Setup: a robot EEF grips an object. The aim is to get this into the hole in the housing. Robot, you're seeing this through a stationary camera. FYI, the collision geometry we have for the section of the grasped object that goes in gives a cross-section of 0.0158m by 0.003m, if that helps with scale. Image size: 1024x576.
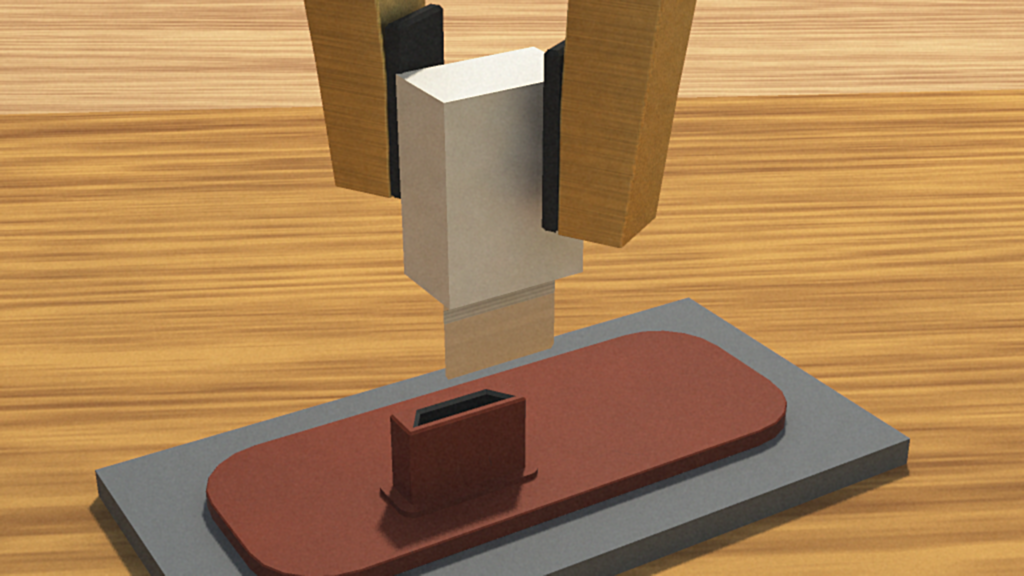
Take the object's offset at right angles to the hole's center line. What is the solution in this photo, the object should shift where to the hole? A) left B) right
A
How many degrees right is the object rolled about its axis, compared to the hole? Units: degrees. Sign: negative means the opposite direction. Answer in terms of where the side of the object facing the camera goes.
0
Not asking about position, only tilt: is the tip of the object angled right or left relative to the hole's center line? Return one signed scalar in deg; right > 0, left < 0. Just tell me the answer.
0
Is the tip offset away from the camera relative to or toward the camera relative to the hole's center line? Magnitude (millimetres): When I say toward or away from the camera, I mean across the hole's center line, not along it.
39 mm toward
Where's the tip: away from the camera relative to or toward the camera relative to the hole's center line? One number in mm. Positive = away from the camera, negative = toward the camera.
-39
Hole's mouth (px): [458, 405]
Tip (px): [494, 358]
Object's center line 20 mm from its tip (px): [492, 212]
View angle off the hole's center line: 59°
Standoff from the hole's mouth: 30 mm
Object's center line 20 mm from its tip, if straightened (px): [493, 212]
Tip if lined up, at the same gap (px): [455, 232]
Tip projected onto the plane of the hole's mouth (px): [495, 552]
